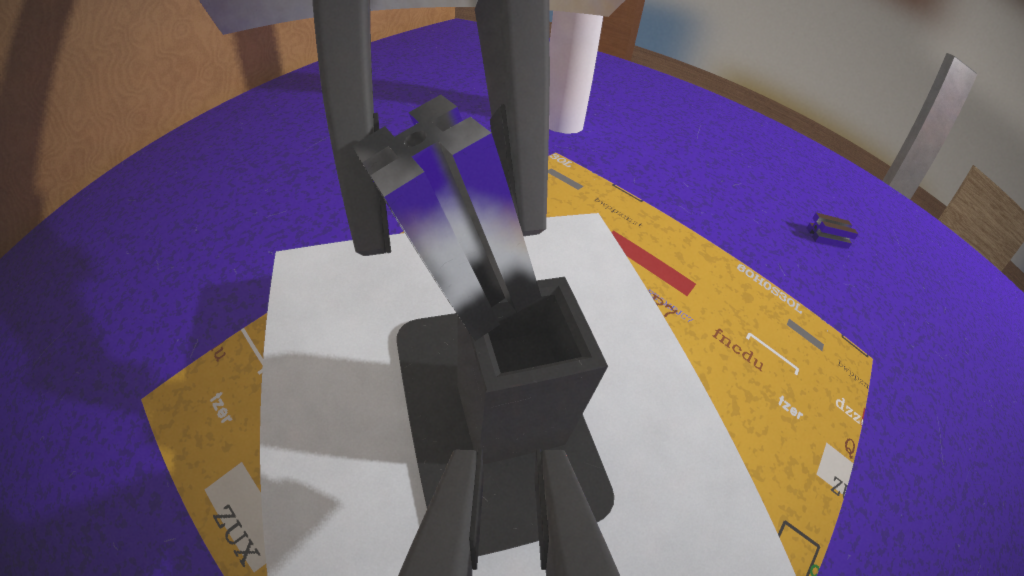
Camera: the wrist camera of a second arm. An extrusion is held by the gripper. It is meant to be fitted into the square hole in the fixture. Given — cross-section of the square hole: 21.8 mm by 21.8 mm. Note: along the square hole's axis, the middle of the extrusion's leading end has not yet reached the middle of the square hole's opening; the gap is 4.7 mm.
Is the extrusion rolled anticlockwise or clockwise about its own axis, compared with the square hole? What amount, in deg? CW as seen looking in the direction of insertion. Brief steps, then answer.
Across its tip, its midline runs from (456, 313) to (519, 271)
Matched to the square hole, that would run from (453, 305) to (524, 279)
So it's rolled about 16° anticlockwise
=> 16° anticlockwise

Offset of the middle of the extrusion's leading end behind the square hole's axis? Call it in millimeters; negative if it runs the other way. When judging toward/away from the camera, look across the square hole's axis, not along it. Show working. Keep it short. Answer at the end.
Tip at (488, 292), square hole at (530, 327)
Gap along the axis ≈ 4.7 mm
Pushed straight in, it lands at (487, 304)
Its miss has a component of 16.0 px away from the viewer
Scale that way ≈ 2.93 px/mm
Offset = 16.0 / 2.93 = 5.5 mm
=> 5.5

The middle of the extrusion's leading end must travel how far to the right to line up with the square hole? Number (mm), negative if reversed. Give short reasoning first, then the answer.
Tip at (488, 292), square hole at (530, 327)
Gap along the axis ≈ 4.7 mm
Pushed straight in, it lands at (487, 304)
Its miss has a component of 46.0 px to the left
Scale that way ≈ 3.78 px/mm
Offset = 46.0 / 3.78 = 12.2 mm
=> 12.2

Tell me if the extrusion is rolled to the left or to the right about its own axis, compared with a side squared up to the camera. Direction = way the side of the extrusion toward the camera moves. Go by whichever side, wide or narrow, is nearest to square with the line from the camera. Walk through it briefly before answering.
Across its tip, its midline runs from (456, 313) to (519, 271)
Square to the camera, that would run from (454, 309) to (522, 276)
So it's rolled about 10° to the right
=> Right

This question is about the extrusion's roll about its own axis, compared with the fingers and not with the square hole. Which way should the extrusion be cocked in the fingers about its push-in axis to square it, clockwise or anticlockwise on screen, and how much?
clockwise, 17°

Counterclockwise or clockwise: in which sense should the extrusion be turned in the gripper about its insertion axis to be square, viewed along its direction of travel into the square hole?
Clockwise

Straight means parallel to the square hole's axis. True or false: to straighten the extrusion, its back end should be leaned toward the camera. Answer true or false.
false

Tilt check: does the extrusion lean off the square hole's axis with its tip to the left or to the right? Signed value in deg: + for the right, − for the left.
17

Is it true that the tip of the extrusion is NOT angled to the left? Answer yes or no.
yes

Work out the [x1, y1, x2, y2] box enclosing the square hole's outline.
[480, 290, 583, 369]

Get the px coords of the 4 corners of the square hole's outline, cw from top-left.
(480, 301), (555, 290), (583, 353), (501, 369)

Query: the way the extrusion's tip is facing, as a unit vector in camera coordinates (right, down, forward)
[0.21, 0.54, 0.82]

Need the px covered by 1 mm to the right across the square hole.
3.8

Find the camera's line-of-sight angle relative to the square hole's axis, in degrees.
38

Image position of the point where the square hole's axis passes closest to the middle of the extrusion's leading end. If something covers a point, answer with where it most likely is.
(532, 315)

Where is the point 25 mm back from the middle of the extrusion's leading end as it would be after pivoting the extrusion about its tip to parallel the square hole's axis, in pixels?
(495, 217)
